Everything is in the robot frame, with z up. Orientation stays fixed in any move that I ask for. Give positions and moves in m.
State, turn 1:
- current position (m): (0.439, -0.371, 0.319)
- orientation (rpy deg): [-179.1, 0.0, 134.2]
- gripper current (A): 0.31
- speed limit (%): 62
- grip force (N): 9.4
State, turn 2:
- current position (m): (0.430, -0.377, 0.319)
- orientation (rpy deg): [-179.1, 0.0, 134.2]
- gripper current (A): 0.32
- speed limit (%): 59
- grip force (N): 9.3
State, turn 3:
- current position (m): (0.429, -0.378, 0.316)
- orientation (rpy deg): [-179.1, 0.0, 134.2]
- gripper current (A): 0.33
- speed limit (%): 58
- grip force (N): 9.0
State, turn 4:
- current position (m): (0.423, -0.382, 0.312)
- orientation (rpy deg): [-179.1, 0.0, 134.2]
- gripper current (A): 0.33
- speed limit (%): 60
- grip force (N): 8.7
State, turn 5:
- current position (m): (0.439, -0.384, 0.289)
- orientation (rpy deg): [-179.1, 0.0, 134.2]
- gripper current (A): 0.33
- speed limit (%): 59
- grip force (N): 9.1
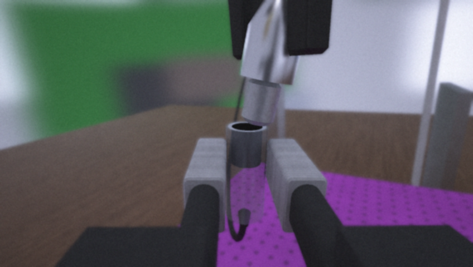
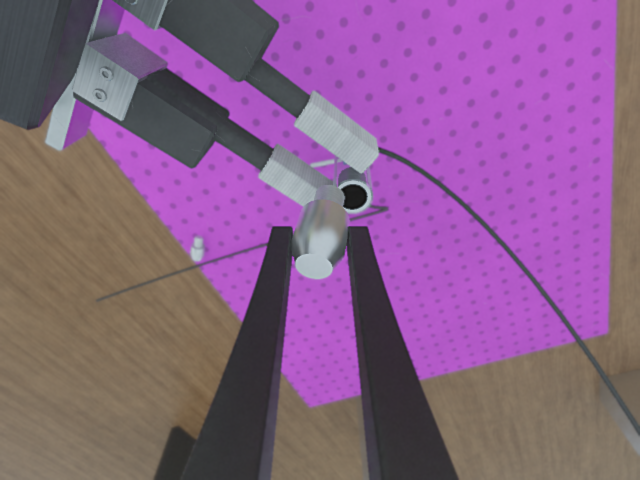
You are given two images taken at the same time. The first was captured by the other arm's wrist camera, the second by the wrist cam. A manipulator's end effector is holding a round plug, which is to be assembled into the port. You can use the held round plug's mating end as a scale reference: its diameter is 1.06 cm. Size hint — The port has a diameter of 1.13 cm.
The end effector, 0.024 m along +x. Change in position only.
(0.024, 0.000, 0.000)
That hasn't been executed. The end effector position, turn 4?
(0.423, -0.382, 0.312)
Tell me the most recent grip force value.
9.1 N
